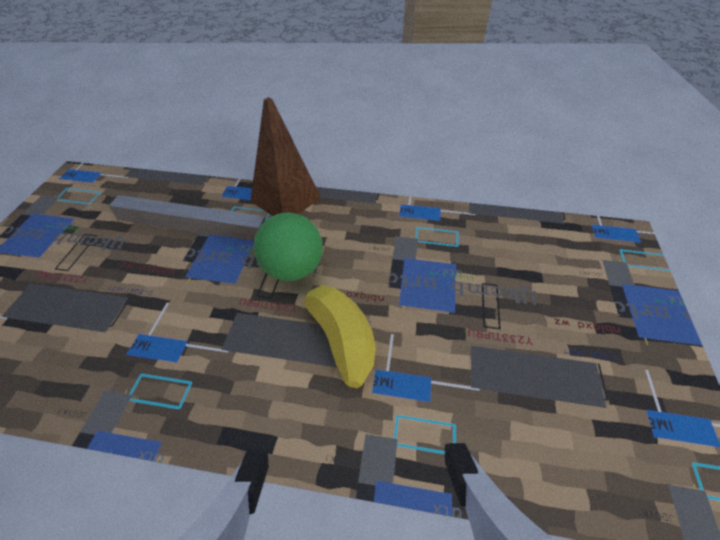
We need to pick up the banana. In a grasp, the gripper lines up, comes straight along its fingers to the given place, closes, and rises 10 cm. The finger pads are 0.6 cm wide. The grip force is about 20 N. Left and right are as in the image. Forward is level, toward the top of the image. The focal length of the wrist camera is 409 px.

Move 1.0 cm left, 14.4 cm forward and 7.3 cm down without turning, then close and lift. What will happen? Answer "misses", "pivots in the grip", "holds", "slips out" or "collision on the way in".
misses

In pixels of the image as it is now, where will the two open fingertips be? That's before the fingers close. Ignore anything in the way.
(300, 285) and (391, 283)
